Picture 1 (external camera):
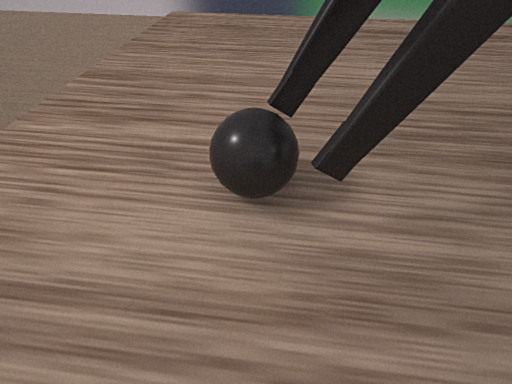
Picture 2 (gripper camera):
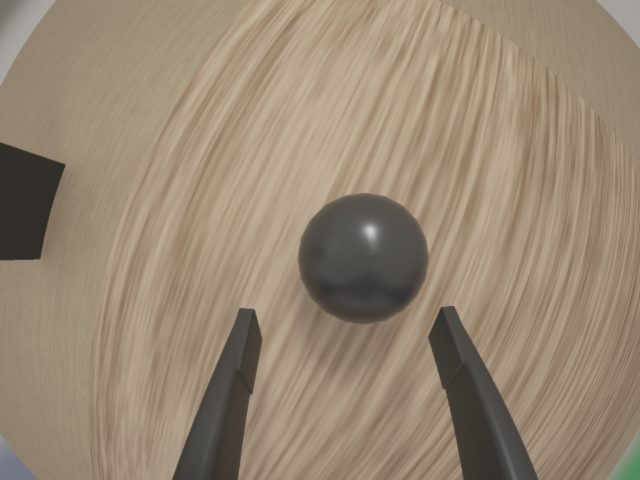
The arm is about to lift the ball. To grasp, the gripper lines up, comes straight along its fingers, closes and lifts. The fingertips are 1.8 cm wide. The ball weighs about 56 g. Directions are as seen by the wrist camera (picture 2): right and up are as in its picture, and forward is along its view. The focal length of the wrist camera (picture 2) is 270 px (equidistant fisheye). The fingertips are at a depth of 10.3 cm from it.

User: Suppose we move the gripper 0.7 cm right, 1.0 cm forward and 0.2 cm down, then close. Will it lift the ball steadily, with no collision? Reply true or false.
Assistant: false

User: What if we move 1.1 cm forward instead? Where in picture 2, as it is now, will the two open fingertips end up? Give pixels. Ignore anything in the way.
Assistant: (264, 317) and (424, 316)

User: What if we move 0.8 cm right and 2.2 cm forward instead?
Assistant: (286, 311) and (431, 309)
